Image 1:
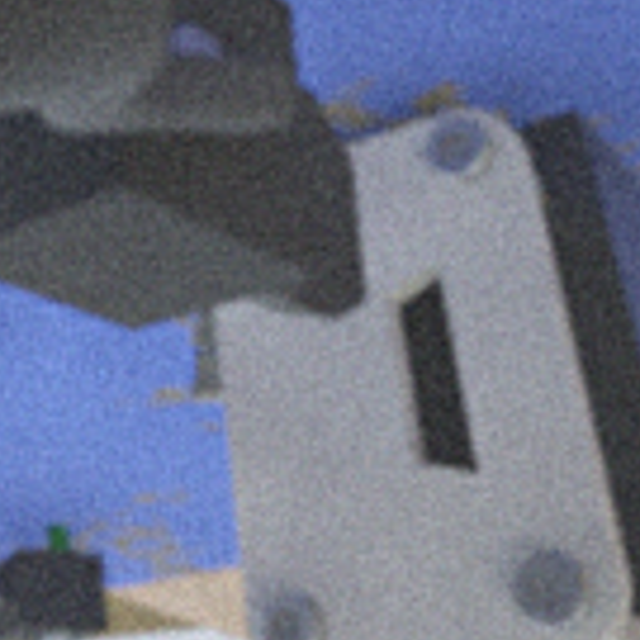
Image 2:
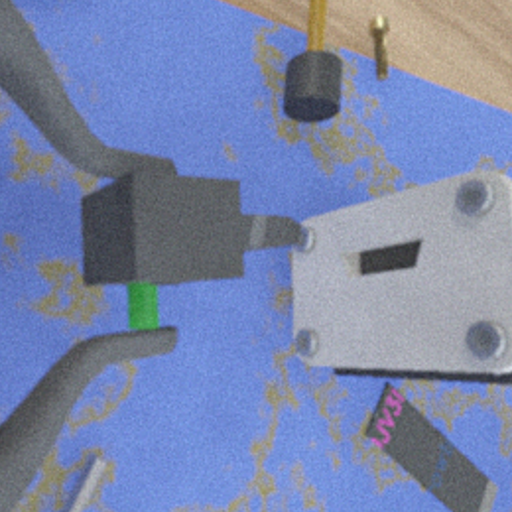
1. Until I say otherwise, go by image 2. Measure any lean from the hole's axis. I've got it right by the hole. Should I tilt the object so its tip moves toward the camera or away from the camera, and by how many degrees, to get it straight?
Tip toward the camera, 2°

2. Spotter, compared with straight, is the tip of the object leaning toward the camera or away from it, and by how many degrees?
Away from the camera, 2°

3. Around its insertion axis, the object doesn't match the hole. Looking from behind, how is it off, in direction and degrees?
Clockwise by 3°

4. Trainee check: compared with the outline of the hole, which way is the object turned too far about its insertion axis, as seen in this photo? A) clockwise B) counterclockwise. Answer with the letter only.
A

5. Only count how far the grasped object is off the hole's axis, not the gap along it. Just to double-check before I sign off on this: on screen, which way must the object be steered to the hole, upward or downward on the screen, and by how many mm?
Downward, 1.1 mm

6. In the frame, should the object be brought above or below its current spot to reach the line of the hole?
Below

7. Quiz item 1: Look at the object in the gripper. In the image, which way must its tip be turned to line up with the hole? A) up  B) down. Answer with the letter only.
B

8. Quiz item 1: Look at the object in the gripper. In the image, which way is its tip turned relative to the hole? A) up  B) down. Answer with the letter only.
A

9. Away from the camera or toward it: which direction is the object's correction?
Toward the camera.
